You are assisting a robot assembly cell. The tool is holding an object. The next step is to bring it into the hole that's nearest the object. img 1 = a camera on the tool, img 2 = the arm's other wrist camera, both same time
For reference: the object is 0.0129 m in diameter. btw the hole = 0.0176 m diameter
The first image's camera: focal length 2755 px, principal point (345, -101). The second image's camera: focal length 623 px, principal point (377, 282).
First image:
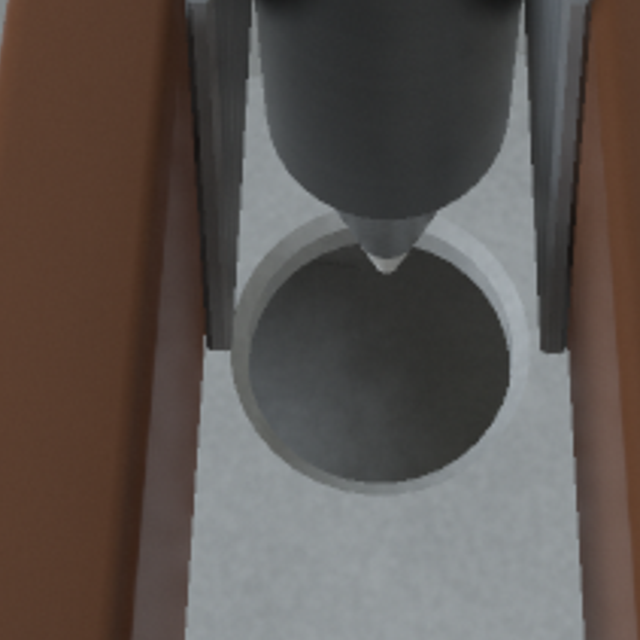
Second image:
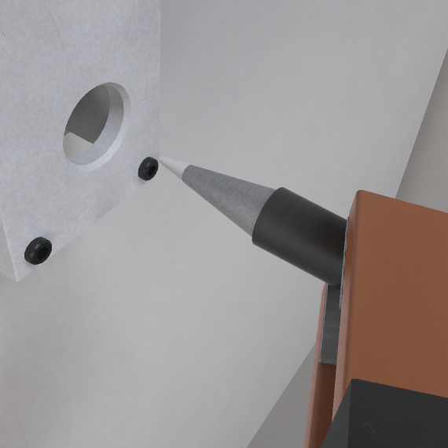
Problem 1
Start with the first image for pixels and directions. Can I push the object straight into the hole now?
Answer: Yes. It's lined up and straight, so slide it straight in.
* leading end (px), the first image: (386, 263)
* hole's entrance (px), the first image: (379, 346)
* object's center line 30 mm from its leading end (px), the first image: (387, 71)
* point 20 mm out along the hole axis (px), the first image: (381, 244)
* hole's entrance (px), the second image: (99, 128)
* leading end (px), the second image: (160, 159)
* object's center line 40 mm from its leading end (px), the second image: (332, 249)
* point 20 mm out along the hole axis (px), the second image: (182, 172)
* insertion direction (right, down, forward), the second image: [-0.88, -0.47, 0.09]
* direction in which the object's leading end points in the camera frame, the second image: [-0.88, -0.46, 0.10]
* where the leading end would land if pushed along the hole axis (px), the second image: (101, 128)
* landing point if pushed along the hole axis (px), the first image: (384, 334)
